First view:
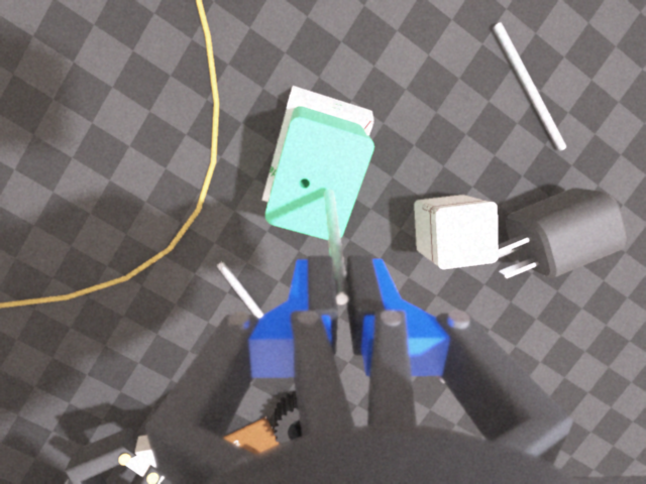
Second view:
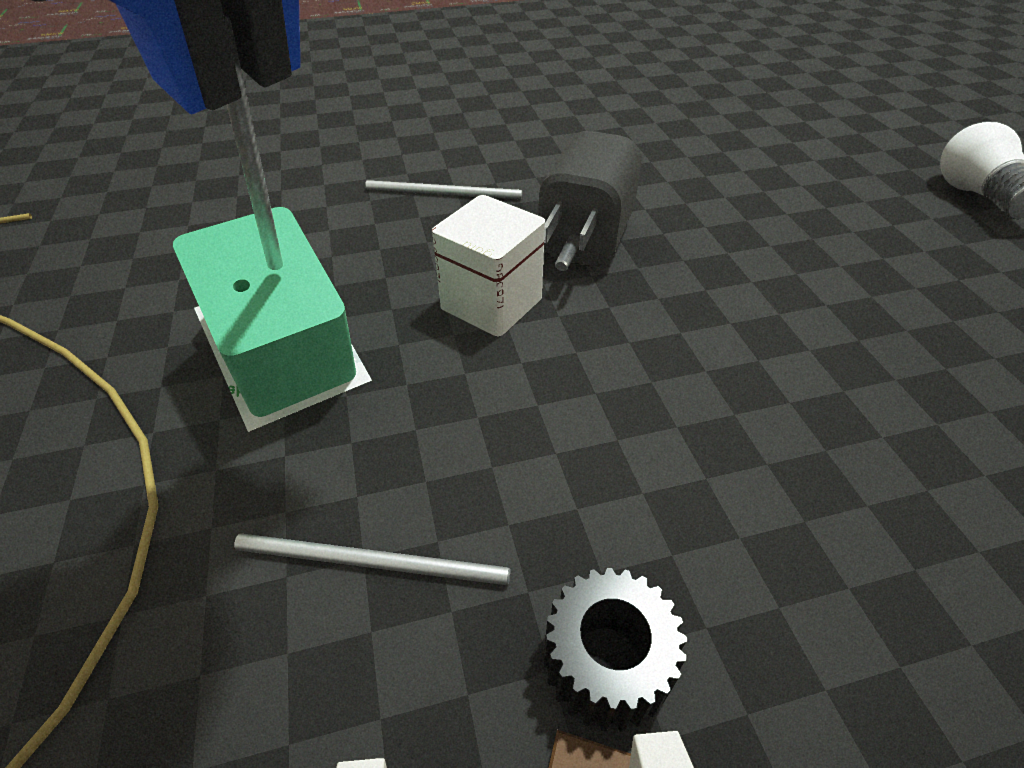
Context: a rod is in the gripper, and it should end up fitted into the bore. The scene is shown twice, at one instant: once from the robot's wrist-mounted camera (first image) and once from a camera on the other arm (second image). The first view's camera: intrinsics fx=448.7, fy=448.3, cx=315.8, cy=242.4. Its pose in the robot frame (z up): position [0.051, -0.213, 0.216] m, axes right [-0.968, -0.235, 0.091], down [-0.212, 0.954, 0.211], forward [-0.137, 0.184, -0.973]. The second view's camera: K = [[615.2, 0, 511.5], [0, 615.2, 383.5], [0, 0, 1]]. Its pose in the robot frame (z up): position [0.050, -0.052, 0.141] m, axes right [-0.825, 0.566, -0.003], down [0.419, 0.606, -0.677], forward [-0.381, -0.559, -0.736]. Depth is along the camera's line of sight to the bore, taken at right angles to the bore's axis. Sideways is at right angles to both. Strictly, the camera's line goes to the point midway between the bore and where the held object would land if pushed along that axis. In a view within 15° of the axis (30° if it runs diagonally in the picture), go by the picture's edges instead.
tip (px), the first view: (328, 193)
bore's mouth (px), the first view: (304, 183)
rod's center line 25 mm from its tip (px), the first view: (332, 222)
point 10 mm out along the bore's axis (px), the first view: (304, 191)
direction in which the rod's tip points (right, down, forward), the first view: [-0.03, -0.51, 0.86]
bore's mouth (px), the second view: (241, 285)
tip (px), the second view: (275, 264)
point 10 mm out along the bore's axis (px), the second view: (231, 260)
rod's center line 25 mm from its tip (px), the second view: (259, 198)
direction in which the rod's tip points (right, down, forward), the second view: [-0.19, 0.45, 0.87]
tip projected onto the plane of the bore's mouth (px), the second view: (278, 273)
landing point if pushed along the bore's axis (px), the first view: (328, 190)
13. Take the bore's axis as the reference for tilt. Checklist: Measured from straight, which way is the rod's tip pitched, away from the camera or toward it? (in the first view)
The tip is pitched 6° toward the camera.
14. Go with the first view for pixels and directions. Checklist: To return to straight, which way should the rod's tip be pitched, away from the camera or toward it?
The tip should be pitched 6° away from the camera.
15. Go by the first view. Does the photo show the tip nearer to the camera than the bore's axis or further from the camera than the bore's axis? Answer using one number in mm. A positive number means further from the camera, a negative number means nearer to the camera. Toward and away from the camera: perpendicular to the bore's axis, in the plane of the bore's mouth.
3.7
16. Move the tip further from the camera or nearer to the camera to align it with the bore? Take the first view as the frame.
nearer
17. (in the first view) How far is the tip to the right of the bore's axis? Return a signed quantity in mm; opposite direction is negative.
9.2
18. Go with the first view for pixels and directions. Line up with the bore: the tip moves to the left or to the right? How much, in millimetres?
left, 9.2 mm
